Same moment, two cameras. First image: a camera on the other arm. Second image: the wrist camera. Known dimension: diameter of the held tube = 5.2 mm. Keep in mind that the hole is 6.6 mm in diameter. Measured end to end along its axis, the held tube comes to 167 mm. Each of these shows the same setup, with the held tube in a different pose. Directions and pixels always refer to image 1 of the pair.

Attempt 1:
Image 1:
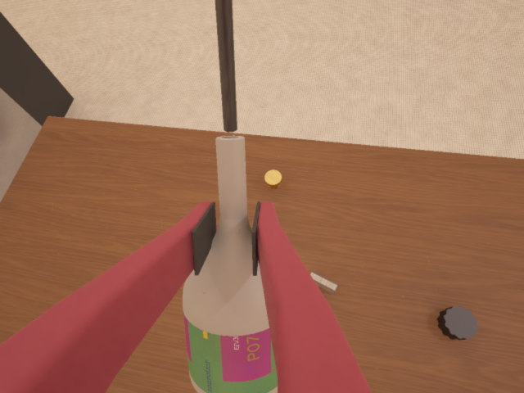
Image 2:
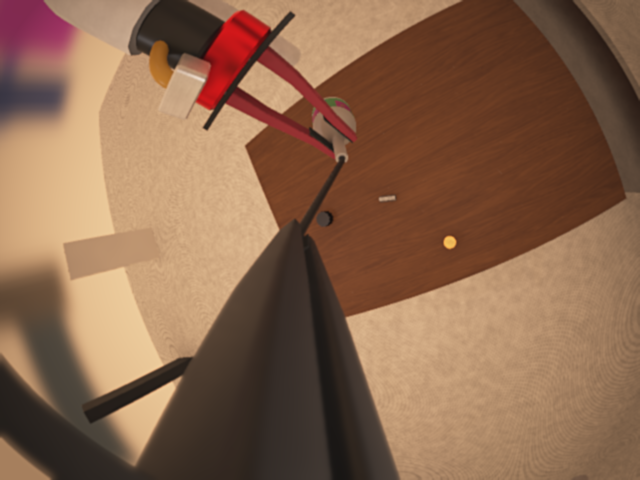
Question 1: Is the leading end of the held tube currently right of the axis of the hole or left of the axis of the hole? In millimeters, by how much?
0.3 mm right
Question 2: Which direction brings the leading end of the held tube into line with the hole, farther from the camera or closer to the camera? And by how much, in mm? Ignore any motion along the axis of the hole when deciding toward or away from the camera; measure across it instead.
0.1 mm closer
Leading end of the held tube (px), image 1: (230, 129)
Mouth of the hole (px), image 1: (230, 137)
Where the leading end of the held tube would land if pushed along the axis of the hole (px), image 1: (230, 137)
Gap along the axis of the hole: 3.0 mm

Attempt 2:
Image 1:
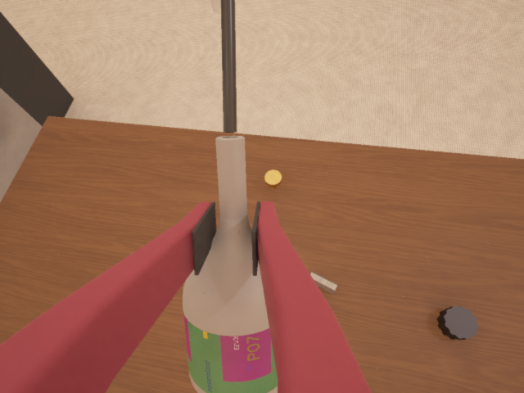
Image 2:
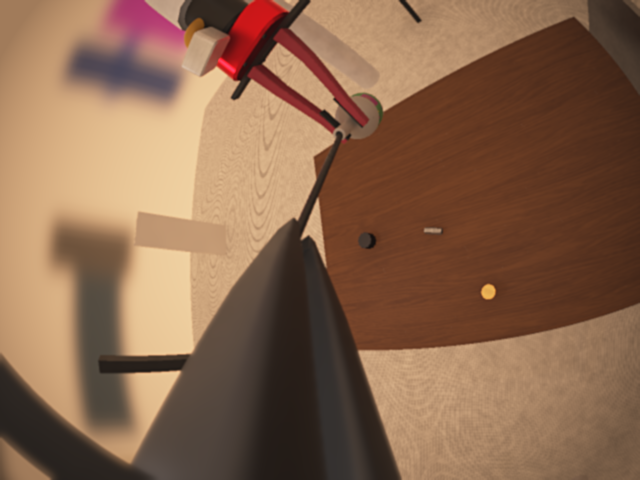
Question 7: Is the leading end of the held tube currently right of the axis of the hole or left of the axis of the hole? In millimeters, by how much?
0.1 mm right
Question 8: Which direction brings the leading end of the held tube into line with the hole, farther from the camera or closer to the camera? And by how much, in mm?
1.5 mm closer
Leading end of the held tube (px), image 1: (230, 132)
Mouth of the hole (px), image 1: (230, 137)
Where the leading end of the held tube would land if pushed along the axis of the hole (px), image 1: (230, 136)
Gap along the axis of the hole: 1.7 mm

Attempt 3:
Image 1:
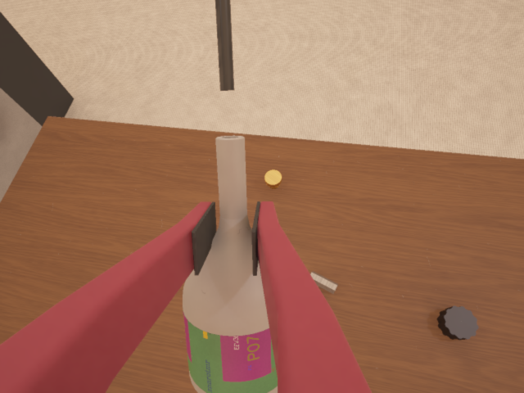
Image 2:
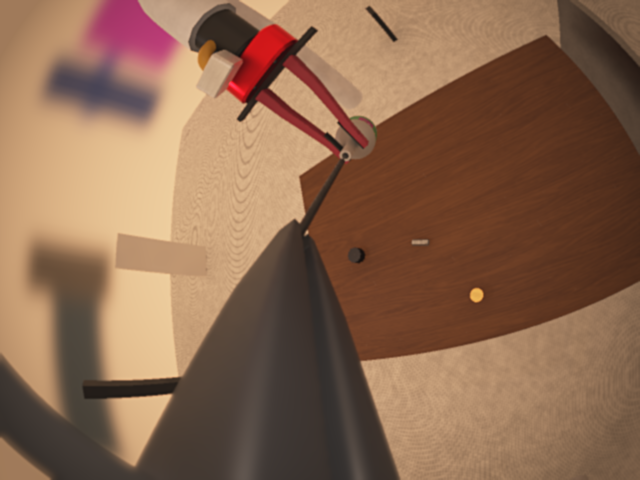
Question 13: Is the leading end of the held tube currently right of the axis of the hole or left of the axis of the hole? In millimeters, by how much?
0.2 mm left
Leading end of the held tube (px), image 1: (227, 90)
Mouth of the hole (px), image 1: (230, 137)
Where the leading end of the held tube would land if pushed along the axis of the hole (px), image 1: (229, 137)
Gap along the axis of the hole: 16.8 mm
